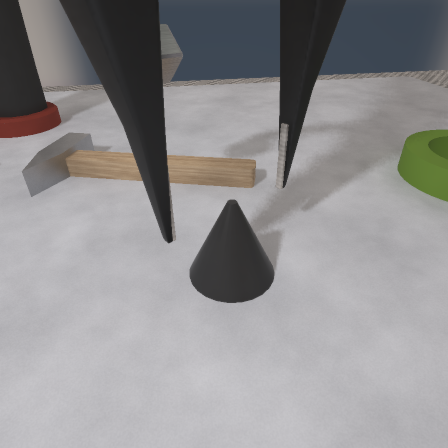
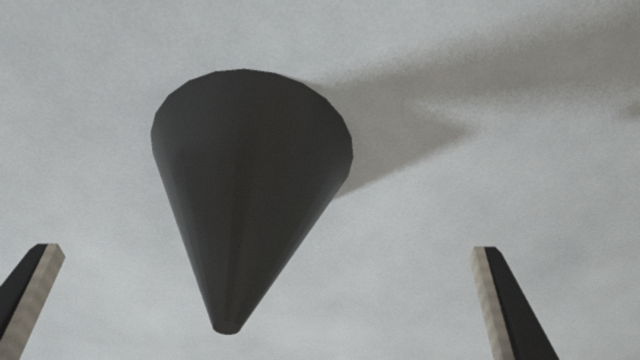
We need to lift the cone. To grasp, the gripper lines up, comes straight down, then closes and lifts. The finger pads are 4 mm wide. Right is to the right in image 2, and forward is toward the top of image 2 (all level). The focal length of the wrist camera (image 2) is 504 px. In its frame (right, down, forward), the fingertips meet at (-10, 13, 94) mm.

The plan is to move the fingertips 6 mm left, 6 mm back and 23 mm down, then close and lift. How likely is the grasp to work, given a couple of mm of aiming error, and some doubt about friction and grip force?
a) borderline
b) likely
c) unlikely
a
